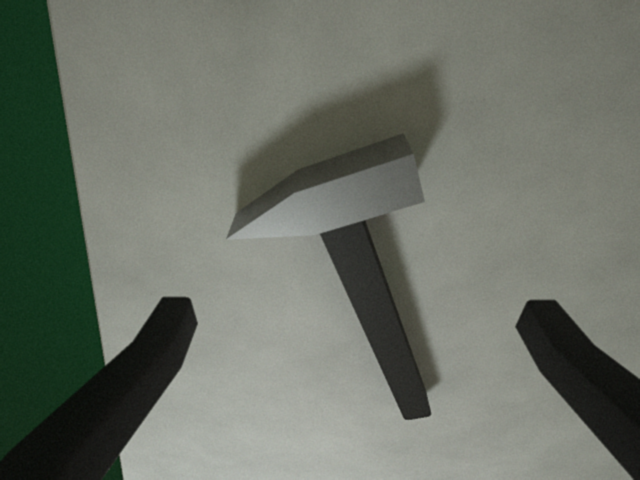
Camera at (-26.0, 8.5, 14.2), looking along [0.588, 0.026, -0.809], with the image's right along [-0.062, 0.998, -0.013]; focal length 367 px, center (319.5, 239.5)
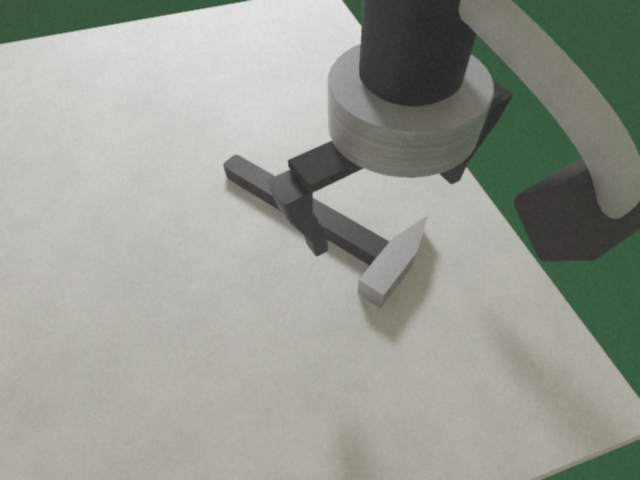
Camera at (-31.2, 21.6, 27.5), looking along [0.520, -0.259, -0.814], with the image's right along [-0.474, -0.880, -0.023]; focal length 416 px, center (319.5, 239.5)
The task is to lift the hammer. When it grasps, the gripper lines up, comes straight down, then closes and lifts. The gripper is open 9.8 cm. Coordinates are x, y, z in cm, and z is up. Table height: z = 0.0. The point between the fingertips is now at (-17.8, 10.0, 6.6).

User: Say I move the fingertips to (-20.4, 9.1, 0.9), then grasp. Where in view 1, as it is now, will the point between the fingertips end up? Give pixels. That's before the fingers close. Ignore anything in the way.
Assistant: (331, 154)

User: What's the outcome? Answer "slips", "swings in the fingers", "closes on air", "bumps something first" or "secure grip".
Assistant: slips
